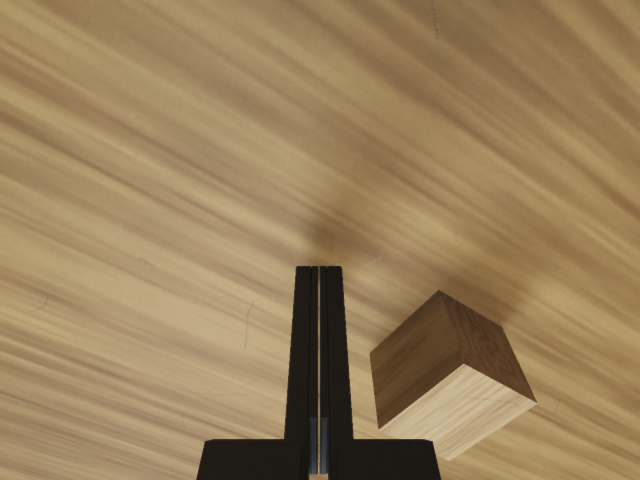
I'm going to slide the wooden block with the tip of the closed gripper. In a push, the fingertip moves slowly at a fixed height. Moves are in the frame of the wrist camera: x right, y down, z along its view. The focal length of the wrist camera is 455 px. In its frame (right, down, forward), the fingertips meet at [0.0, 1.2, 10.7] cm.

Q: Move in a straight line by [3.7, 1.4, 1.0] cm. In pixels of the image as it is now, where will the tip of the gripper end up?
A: [463, 343]

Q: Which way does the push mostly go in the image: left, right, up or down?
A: right

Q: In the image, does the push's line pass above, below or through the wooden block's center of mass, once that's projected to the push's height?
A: Above it

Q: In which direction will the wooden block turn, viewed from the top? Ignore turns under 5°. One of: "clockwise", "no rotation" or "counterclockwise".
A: clockwise
